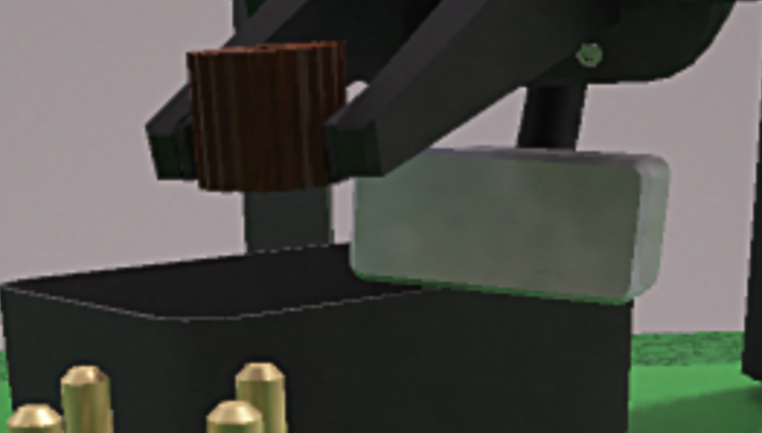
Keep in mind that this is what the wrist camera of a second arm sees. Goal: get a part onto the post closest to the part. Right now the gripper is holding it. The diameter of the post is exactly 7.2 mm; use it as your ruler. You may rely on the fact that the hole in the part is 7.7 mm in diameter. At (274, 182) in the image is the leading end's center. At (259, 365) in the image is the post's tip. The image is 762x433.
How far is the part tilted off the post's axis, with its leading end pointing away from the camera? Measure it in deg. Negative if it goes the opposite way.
+4.0
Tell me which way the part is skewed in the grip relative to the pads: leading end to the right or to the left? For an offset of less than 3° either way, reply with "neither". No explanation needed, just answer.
neither
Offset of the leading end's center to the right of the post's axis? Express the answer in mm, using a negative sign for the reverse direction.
+3.6
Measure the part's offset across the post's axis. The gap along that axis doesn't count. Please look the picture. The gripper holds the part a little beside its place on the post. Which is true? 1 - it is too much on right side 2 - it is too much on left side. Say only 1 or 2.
1
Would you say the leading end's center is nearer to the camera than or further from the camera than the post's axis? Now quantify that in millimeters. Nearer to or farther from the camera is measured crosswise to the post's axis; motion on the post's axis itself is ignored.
Hard to tell from this view: somewhere between 2.0 mm nearer and 9.0 mm further. A closer look or another angle would help.
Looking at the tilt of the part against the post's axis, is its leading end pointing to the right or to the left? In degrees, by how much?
right, 1.5°
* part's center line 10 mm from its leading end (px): (269, 108)
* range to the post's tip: 20.0 cm
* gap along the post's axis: 26.2 mm
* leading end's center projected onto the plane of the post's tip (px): (282, 364)
